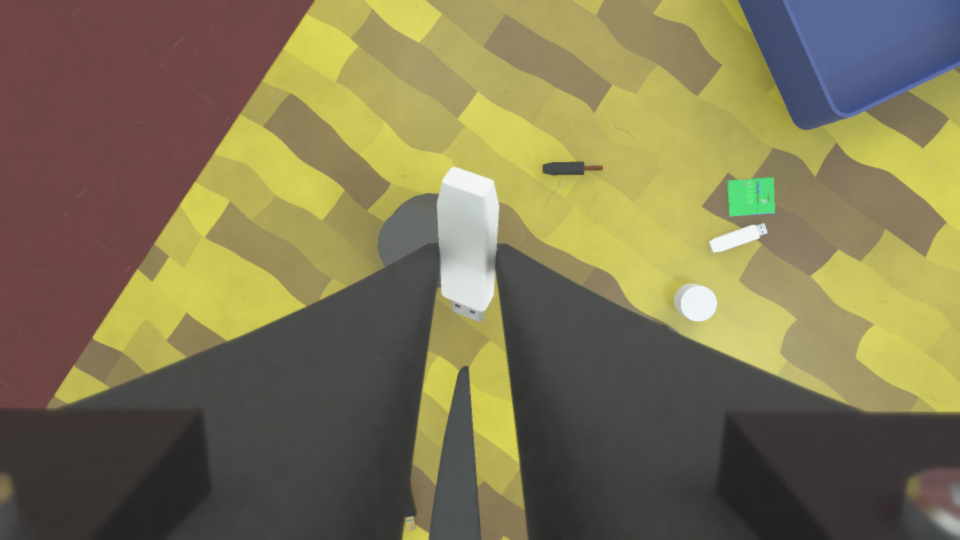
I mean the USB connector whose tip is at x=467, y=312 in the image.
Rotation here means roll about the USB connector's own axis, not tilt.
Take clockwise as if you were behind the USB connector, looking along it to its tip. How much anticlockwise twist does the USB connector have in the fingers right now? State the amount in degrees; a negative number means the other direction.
-25
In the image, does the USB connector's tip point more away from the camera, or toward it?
away
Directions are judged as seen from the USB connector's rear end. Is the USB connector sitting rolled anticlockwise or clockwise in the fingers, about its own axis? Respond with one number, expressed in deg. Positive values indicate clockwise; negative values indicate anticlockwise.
25
